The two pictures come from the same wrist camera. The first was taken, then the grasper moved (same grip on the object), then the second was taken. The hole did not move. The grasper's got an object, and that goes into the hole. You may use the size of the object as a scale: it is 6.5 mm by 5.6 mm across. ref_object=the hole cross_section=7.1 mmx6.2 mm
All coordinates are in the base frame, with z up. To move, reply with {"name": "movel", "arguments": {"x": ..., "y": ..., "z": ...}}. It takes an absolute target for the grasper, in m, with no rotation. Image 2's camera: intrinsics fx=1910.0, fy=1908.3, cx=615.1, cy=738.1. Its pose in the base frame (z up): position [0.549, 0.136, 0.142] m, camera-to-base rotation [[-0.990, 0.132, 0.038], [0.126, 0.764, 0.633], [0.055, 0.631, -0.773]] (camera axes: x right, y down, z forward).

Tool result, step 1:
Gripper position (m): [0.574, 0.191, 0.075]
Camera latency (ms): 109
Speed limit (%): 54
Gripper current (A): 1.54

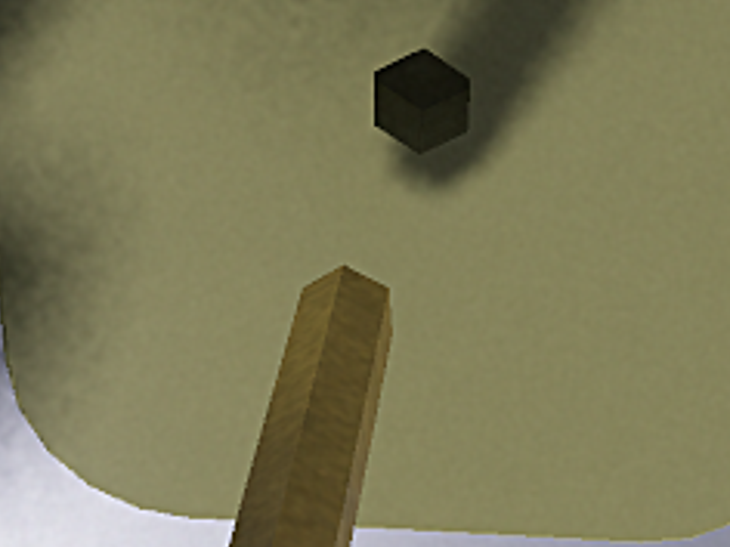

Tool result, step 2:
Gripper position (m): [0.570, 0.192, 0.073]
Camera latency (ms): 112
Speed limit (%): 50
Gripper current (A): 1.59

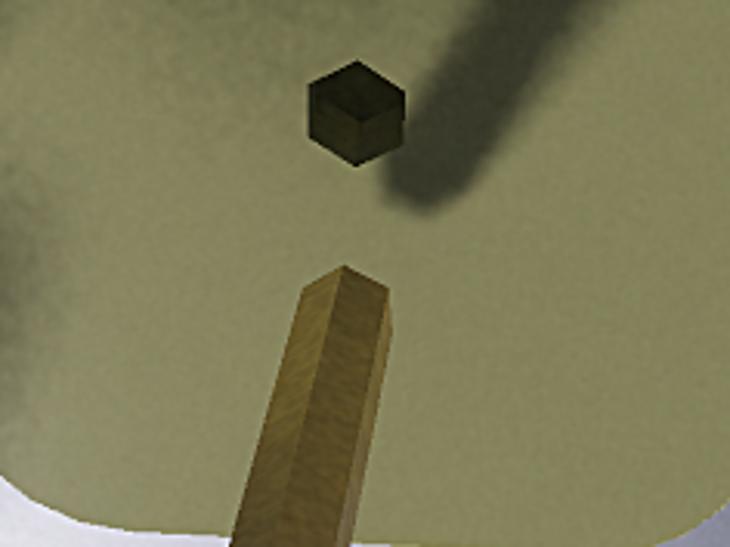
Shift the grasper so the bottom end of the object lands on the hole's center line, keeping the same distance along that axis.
{"name": "movel", "arguments": {"x": 0.568, "y": 0.182, "z": 0.073}}
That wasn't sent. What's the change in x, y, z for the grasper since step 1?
[-0.004, 0.001, -0.002]
